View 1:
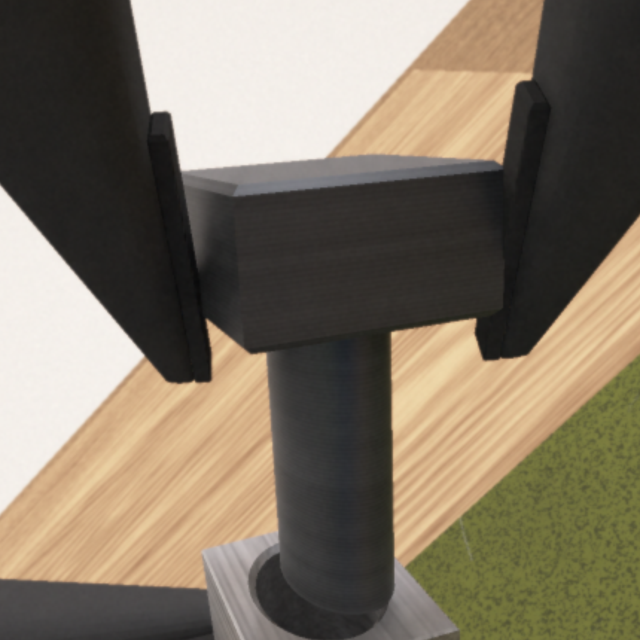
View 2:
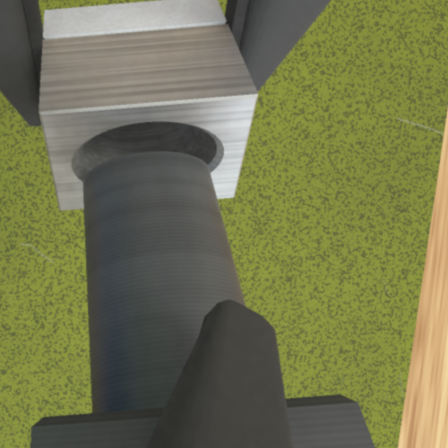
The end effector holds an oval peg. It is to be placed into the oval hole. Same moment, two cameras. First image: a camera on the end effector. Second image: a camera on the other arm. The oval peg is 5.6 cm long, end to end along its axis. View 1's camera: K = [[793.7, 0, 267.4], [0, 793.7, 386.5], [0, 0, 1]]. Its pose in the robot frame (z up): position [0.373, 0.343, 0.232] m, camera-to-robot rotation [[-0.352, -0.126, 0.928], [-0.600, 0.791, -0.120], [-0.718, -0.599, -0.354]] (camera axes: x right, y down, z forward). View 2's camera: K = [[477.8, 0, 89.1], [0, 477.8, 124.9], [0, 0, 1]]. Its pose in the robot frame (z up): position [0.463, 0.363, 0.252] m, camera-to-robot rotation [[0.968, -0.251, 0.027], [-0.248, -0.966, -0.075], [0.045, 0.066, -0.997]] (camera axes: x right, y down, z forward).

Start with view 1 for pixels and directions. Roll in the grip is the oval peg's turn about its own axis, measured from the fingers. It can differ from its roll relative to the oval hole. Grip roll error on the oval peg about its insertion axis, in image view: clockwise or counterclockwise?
counterclockwise
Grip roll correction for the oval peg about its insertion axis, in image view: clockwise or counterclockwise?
clockwise
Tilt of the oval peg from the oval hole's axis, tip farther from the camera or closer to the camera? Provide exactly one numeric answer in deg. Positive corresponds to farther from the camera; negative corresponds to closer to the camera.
-0.9
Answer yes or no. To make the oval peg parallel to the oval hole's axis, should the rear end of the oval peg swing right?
no
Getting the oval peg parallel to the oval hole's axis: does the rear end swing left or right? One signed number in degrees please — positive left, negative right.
2.1
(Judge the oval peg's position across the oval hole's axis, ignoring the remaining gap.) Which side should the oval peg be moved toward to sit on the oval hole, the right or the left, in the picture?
left
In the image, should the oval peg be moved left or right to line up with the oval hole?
Left
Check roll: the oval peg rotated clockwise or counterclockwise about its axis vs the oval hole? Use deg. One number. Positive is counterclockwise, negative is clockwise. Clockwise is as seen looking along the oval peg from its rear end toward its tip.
2.3
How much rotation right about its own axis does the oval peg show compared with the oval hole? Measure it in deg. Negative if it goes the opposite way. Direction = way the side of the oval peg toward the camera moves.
2.3
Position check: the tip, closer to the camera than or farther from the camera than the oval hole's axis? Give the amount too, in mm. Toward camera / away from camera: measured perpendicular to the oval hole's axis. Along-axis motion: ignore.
farther, 0.5 mm
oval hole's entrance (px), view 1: (316, 583)
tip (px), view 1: (335, 570)
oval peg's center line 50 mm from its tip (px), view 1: (320, 219)
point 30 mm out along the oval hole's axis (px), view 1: (297, 389)
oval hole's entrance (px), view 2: (147, 160)
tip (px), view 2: (145, 178)
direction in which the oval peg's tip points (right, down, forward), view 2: [-0.04, -0.73, 0.68]
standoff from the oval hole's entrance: 1.7 mm
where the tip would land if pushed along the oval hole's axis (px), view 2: (144, 171)
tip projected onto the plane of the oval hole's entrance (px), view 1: (336, 580)
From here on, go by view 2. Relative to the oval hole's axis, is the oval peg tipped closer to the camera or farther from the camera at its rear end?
farther
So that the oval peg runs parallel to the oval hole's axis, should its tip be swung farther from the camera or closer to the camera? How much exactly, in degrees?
farther, 2.3°
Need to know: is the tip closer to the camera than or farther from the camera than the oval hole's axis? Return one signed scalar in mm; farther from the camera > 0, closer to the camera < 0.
2.9
